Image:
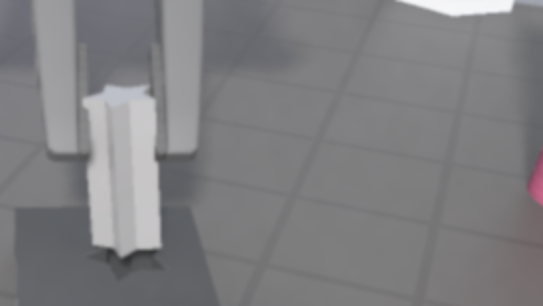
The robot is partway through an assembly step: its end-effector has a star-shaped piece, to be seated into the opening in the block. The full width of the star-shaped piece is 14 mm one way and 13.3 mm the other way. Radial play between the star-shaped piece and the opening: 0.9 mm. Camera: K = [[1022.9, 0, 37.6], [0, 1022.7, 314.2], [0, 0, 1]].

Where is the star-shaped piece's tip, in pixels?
(129, 241)
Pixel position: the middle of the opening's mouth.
(128, 254)
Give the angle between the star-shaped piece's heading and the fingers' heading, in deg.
48
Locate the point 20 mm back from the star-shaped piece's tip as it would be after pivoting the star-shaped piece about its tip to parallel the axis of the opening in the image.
(135, 152)
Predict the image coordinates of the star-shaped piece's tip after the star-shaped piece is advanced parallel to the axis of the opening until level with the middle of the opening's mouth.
(128, 252)
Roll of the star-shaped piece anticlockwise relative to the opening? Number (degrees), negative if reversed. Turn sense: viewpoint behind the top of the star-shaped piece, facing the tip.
-1
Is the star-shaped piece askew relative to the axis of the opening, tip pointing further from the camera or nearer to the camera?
nearer
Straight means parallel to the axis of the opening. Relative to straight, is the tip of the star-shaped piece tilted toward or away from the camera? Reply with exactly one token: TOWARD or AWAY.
TOWARD
